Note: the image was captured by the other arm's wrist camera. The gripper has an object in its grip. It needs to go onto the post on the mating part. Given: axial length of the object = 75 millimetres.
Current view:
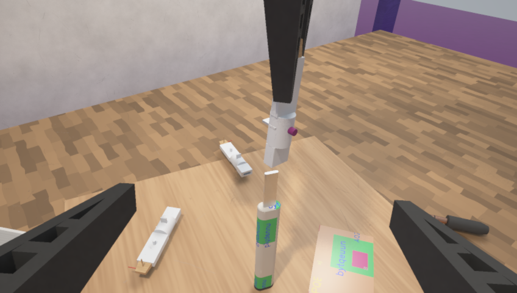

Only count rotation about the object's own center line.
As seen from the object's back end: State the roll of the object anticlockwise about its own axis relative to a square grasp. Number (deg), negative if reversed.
-32
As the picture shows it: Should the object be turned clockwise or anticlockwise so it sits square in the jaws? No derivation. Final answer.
Anticlockwise
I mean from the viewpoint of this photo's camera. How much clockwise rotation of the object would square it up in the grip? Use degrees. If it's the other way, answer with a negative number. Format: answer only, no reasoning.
-32
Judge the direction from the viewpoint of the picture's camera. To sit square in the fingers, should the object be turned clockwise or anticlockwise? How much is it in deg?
32° anticlockwise
